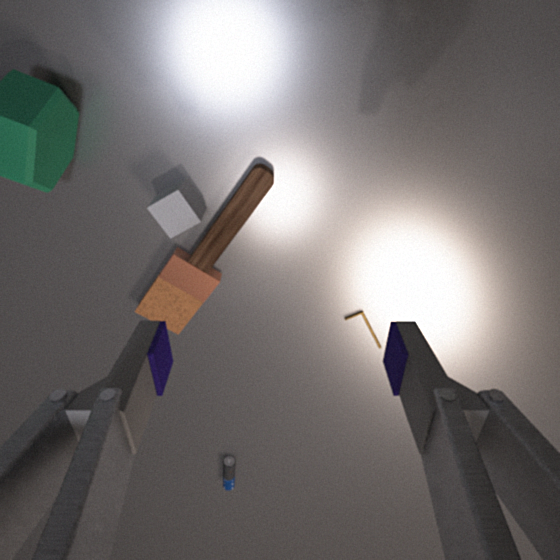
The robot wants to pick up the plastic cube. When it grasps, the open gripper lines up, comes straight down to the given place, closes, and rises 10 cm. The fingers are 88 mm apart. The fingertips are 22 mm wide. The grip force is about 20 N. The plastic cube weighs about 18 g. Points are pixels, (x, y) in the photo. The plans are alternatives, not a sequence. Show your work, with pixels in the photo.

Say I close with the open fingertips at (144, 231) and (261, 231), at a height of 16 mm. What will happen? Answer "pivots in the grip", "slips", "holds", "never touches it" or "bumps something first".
Way in: clear.
The fingers overlap it by 11 mm from their tips.
They meet a corner or a slope.
That's too steep for friction to hold.
Answer: slips

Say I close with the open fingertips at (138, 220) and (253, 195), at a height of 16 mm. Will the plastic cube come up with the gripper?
Way in: clear.
The fingers overlap it by 11 mm from their tips.
Width at the pads: 27 mm
Once gripped, the pads press on it head-on.
Weight: about 18 g
Center of mass: (178, 207), 3 mm horizontally from the middle of where it's gripped
The pads can hold that.
Answer: Yes
